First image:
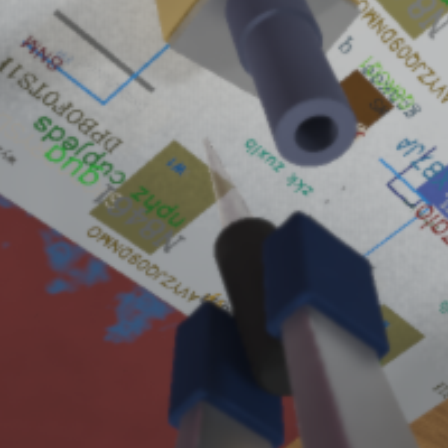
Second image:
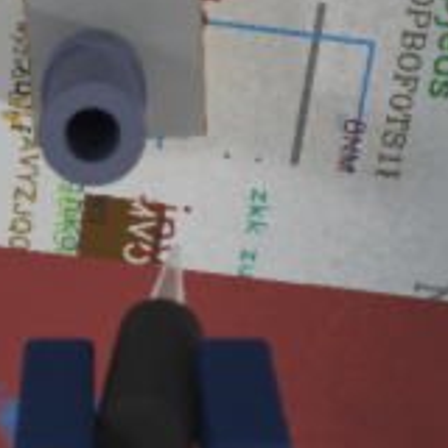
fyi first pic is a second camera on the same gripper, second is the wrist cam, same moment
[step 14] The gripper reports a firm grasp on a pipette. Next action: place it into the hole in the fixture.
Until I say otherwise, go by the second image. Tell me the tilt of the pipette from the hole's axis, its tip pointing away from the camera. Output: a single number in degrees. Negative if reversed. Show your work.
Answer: If it were straight, the pipette would be seen about 18° from end-on
It's seen about 20° from end-on
Its back end leans 20 - 18 = 2° further from the camera, so its tip points nearer to the camera
Answer: -2
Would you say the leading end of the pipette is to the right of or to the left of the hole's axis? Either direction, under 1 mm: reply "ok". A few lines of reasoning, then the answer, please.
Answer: Tip at [176, 246], hole at [92, 135]
Gap along the axis ≈ 1.1 mm
Pushed straight in, it lands at [176, 244]
Its miss has a component of 72.4 px to the right
Scale that way ≈ 4.78 px/mm
Offset = 72.4 / 4.78 = 15.1 mm
Answer: Right
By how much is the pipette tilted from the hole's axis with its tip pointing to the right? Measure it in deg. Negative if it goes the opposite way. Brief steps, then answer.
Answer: Tip at [176, 246]
50 mm back along its center line: [159, 345]
If it were straight, that would be at [195, 338]
The difference has a component of 36.2 px to the left
At about 5.96 px/mm, that's 36.2 / 5.96 = 6.1 mm
Its back end leans asin(6.1 / 50) = 7° that way, so its tip points to the right
Answer: 7
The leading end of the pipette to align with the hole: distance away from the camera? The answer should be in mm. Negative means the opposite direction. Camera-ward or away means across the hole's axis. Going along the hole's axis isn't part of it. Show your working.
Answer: The second image: tip at [176, 246], hole at [92, 135]
The first image: tip at [206, 140], hole at [316, 134]
Let g be the gap along the axis, d the offset away from the second image's camera, and s the offset to the right in the second image
s ≈ 15.1 mm
In the second image it looks 22.6 mm out along the axis: 0.22 g + 0.97 d - 0.15 s = 22.6
In the first image it looks -9.2 mm out along the axis: 0.62 g - 0.65 d + 0.44 s = -9.2
Solving: g = 1.1 mm, d = 25.4 mm
Answer: -25.4
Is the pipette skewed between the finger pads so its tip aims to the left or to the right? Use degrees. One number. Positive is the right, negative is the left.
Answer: 7
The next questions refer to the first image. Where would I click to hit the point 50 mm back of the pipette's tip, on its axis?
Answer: [250, 254]
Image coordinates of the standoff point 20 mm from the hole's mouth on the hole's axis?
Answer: [335, 180]
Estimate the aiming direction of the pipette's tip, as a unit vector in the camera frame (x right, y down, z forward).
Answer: [-0.21, -0.45, 0.87]
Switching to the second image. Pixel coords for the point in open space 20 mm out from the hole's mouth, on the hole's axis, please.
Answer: [91, 157]
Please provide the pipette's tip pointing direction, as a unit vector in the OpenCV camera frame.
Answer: [0.12, -0.26, 0.96]
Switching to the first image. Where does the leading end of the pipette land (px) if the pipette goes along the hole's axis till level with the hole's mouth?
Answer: [205, 138]
